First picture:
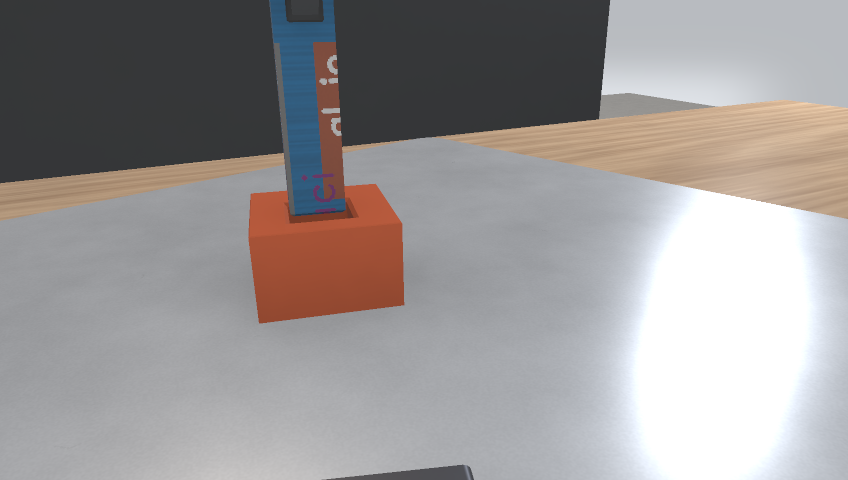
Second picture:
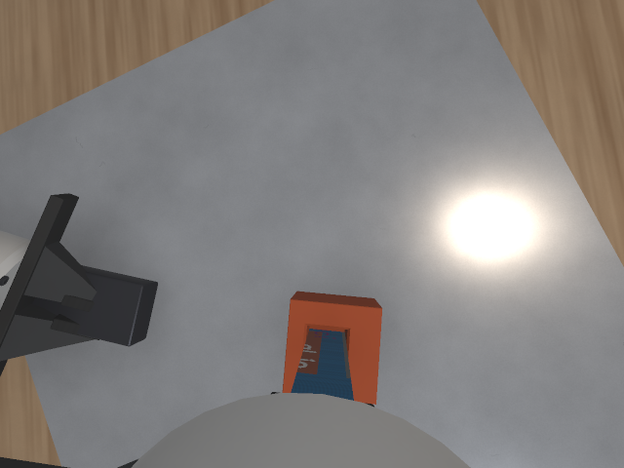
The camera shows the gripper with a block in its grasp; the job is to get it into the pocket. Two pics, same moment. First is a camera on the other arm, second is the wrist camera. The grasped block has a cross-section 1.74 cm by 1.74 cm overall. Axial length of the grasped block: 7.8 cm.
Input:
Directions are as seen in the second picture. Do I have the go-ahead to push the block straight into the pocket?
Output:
Yes. It's lined up and straight, so guide it straight in.
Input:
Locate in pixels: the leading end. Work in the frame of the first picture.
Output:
(316, 207)
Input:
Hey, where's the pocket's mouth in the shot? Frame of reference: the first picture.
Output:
(319, 209)
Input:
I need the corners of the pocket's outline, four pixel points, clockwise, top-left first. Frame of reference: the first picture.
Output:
(287, 203), (346, 198), (354, 216), (289, 222)
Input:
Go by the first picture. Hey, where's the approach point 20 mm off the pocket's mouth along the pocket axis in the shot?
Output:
(315, 150)
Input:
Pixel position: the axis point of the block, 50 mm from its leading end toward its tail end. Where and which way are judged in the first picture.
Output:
(303, 49)
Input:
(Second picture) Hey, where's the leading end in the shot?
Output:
(325, 347)
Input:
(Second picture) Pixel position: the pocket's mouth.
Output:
(325, 349)
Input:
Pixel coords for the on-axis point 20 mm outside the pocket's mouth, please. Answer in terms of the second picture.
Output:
(324, 365)
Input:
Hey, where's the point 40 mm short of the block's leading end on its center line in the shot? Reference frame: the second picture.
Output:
(322, 385)
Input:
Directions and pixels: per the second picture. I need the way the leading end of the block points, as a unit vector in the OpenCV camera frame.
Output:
[0.08, 0.07, 0.99]
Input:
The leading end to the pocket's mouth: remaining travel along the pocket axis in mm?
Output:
1.0 mm
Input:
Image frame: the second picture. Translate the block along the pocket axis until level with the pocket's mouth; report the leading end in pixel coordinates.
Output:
(325, 346)
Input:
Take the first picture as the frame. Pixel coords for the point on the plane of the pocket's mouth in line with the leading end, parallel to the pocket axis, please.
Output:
(316, 210)
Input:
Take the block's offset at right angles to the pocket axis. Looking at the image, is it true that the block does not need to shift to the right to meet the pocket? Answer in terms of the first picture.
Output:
No
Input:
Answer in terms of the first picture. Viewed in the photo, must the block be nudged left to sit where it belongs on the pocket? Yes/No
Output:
No
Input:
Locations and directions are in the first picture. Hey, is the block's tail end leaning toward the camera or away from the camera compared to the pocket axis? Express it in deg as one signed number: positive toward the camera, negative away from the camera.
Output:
0
